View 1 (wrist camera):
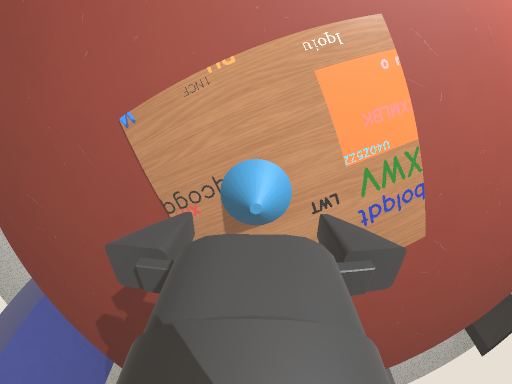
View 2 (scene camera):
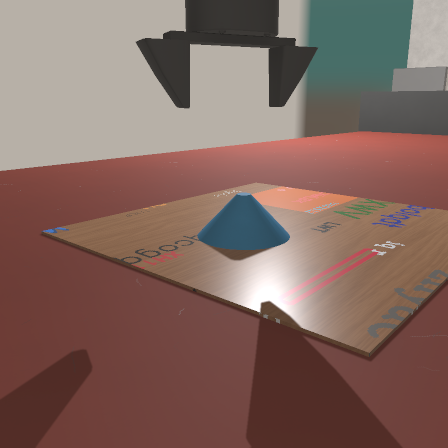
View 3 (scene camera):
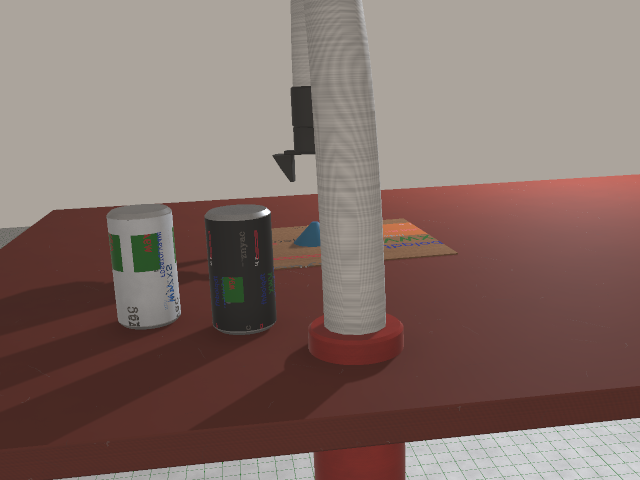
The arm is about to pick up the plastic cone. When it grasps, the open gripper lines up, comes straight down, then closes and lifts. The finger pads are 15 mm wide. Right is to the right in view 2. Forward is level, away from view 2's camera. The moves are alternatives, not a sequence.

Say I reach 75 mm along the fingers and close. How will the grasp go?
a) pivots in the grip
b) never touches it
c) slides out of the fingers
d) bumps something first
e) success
c

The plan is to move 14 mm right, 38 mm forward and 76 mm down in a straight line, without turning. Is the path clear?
Yes

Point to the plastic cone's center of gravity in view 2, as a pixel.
(243, 223)
